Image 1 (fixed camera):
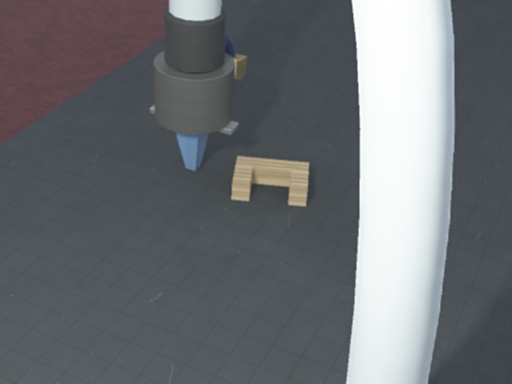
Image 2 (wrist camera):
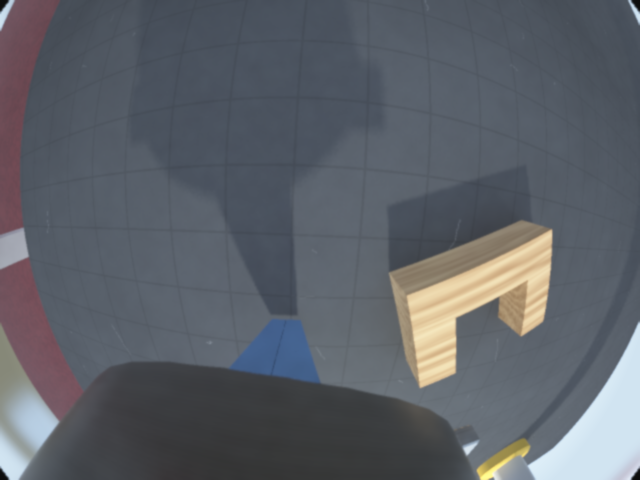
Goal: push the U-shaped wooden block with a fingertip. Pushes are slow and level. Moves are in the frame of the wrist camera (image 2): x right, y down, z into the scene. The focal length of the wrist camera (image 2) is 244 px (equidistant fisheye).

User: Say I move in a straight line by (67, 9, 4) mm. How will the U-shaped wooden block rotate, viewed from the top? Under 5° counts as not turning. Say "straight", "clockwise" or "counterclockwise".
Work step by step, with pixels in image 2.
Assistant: The push goes from (286, 329) to (427, 337).
In image 2, it goes mostly right.
The center of mass is at (481, 293). Projected to the push's height, it's at (476, 289).
The push's line passes below the center of mass.
Pushing right, below the center of mass, turns it counterclockwise.
Answer: counterclockwise

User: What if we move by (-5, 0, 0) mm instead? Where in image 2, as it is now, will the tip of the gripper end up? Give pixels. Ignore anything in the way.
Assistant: (274, 328)

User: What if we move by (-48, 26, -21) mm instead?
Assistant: (174, 389)

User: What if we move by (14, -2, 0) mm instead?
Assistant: (318, 325)

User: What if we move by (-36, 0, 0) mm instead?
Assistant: (210, 323)
